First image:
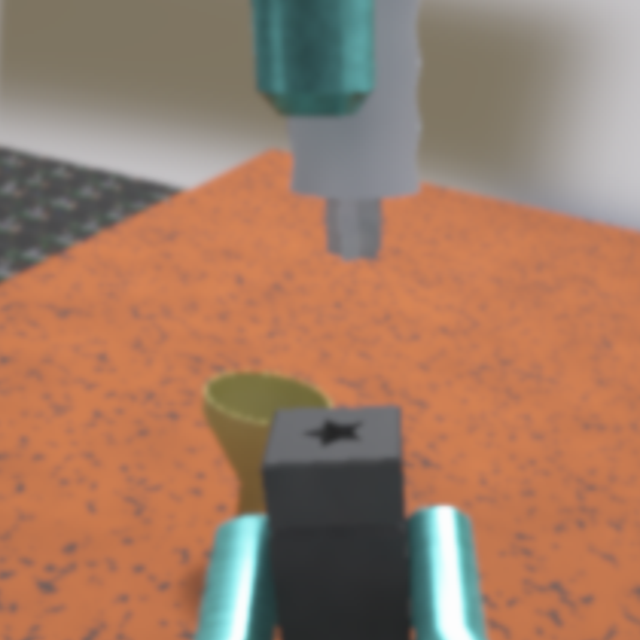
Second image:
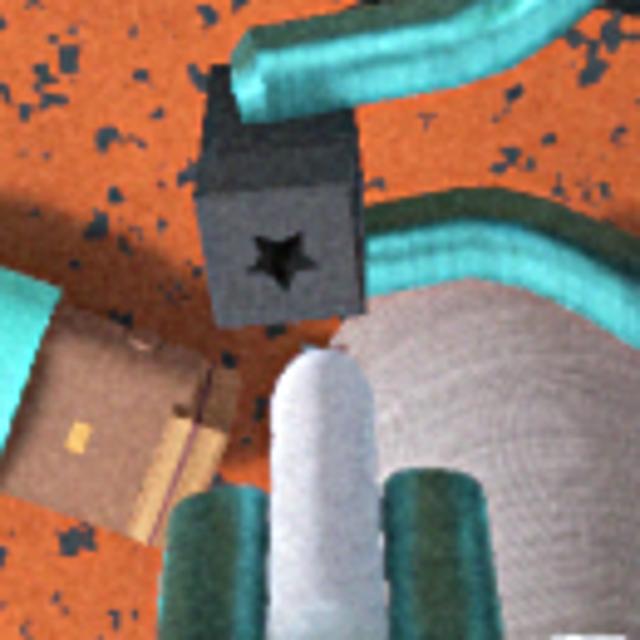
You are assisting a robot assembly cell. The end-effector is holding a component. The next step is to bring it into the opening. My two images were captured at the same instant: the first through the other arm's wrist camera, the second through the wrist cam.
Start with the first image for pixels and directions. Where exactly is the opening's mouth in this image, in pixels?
[334, 432]
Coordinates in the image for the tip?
[356, 254]
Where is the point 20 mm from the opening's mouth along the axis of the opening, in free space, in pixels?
[319, 229]
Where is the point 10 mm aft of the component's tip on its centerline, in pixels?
[353, 137]
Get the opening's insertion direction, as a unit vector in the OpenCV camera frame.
[0.05, 0.92, 0.39]
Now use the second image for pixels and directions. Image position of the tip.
[323, 366]
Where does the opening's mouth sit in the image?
[282, 260]
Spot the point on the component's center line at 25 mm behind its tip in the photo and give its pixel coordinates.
[327, 620]
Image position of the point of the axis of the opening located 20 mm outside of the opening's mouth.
[274, 420]
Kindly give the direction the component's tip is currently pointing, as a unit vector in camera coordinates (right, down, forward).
[-0.04, -0.54, 0.84]
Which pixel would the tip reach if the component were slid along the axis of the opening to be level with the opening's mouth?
[324, 222]
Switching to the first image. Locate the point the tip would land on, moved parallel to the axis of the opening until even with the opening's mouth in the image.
[368, 448]
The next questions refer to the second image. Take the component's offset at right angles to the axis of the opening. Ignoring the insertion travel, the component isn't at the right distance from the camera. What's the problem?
It's too close to the camera.
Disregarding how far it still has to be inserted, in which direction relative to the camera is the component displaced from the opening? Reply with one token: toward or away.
toward
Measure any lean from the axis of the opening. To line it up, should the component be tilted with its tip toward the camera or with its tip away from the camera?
Tilt it 2° with its tip toward the camera.
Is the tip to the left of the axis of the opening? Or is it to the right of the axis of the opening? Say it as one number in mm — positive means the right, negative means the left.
3.3
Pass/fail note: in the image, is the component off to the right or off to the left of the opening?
Off to the right
